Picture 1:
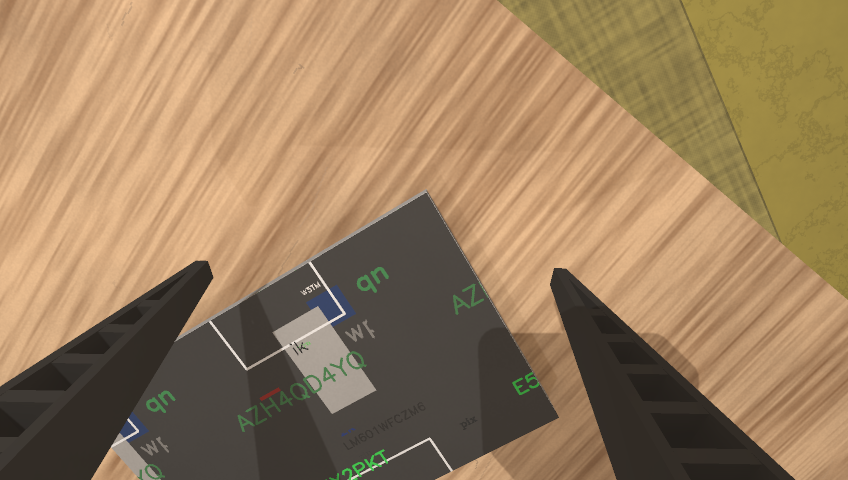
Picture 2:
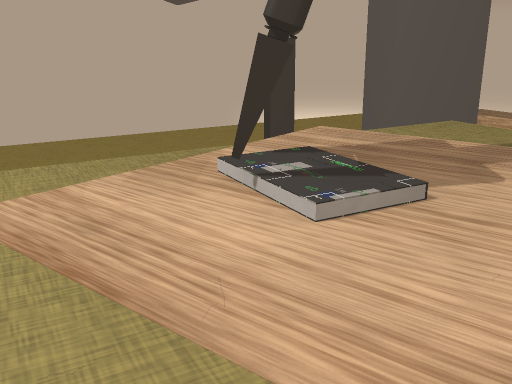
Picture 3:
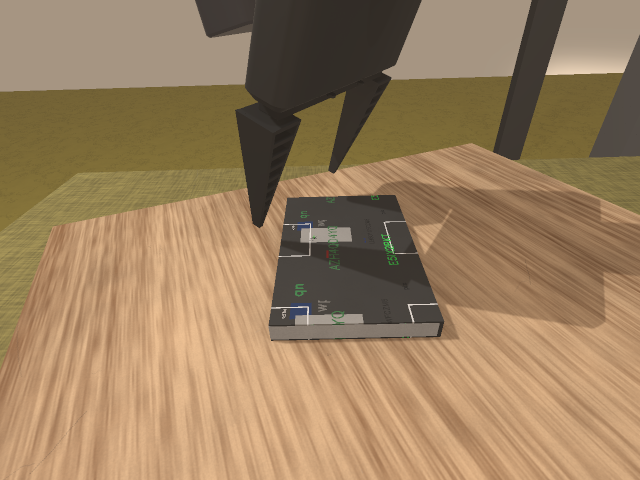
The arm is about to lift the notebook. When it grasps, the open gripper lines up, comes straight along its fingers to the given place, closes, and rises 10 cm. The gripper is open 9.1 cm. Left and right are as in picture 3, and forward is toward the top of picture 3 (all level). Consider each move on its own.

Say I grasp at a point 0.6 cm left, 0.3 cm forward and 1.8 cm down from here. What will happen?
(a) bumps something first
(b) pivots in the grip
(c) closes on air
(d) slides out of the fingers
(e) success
d

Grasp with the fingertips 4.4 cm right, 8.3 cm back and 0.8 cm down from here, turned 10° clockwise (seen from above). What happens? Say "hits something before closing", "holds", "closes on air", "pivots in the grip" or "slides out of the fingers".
closes on air

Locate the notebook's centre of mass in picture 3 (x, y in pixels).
[346, 251]

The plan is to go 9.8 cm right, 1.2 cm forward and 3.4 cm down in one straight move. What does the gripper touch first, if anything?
The notebook
